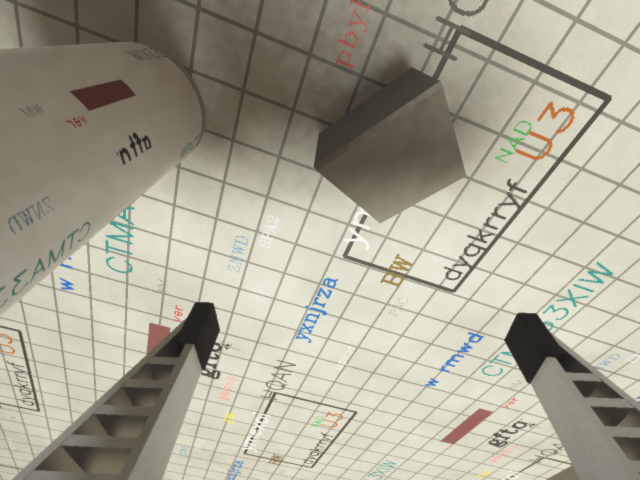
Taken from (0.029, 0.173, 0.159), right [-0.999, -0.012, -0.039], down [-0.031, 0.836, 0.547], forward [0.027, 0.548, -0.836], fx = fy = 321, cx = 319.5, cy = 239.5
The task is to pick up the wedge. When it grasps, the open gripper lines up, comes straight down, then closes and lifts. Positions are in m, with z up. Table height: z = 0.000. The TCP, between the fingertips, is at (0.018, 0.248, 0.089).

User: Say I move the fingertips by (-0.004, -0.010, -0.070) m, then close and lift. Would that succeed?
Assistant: No.

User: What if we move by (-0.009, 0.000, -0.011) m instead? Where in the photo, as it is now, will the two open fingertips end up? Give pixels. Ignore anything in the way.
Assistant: (252, 292) and (519, 301)

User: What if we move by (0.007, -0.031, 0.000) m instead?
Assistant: (170, 230) and (521, 239)

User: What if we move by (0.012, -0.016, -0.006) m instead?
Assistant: (174, 261) and (475, 270)

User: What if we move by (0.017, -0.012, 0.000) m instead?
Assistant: (155, 286) and (464, 296)

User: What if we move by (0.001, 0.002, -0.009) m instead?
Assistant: (223, 299) and (490, 308)

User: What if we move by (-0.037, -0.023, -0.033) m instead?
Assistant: (337, 205) and (595, 211)

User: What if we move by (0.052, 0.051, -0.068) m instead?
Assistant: (180, 287) and (334, 292)

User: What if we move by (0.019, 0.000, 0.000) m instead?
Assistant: (157, 314) and (446, 324)
